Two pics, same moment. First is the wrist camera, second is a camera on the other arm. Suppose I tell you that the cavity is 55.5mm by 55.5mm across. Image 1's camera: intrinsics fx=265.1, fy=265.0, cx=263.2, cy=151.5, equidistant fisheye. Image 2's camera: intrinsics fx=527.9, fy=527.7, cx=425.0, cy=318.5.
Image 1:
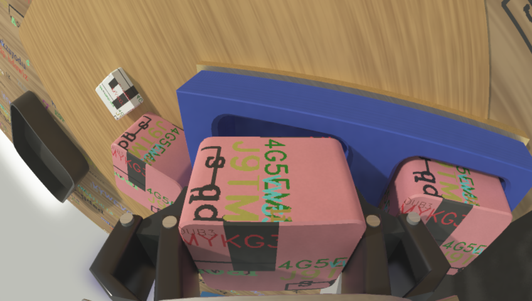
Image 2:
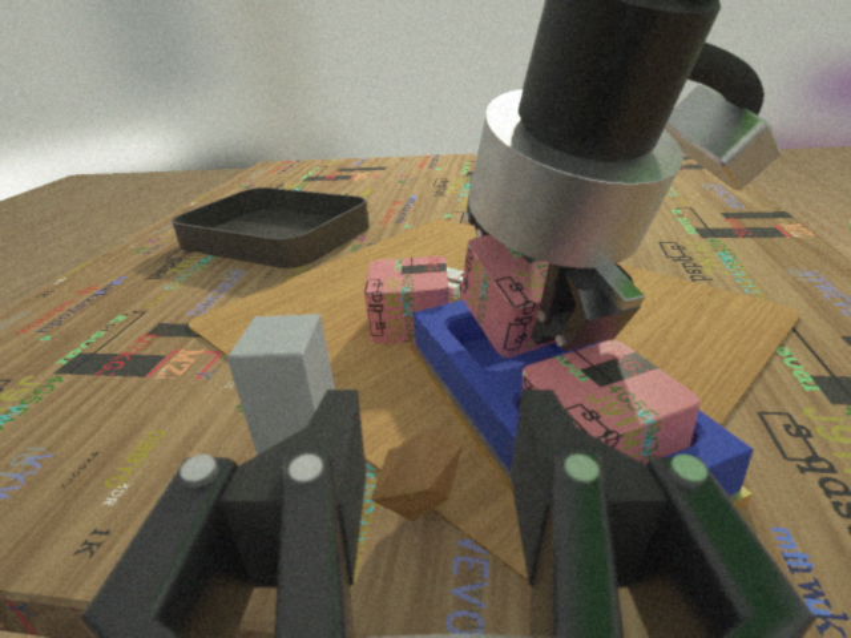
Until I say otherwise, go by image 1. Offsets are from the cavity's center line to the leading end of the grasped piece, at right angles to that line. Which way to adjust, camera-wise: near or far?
Far.
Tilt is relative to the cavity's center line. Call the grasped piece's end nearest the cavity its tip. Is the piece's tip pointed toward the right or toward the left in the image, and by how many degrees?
Toward the left, 18°
